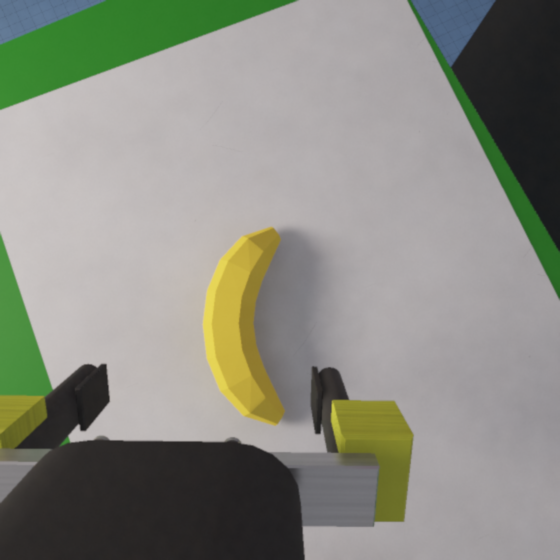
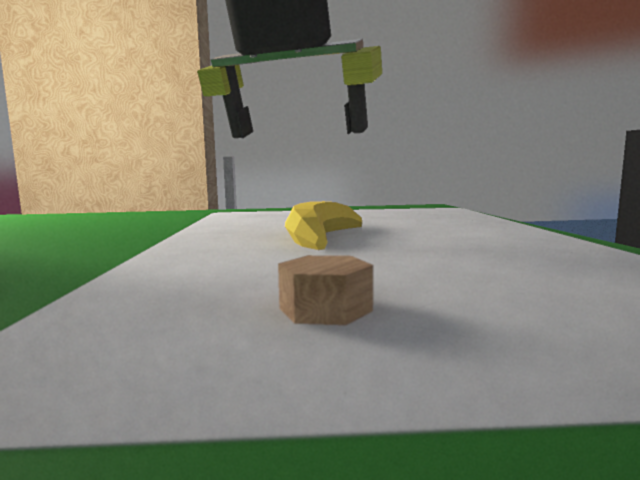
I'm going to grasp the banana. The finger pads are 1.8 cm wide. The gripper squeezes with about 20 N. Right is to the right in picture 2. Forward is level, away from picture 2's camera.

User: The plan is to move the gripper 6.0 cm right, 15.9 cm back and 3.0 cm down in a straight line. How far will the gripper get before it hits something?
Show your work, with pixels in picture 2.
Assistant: Path of the gripper's tip: [297, 133] to [419, 175]
Height above the table: 8.5 cm to 5.5 cm
Nothing is in the way.
Answer: All the way
